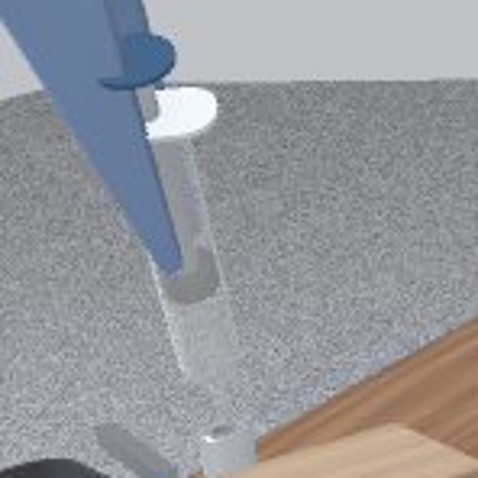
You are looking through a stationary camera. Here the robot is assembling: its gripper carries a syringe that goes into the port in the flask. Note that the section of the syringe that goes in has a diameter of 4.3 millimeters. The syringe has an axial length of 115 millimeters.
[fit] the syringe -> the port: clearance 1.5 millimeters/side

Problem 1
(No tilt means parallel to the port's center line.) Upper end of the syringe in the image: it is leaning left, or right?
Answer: left
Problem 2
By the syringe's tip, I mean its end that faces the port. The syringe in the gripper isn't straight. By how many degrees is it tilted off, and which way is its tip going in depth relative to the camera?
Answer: 26°, tip away from the camera
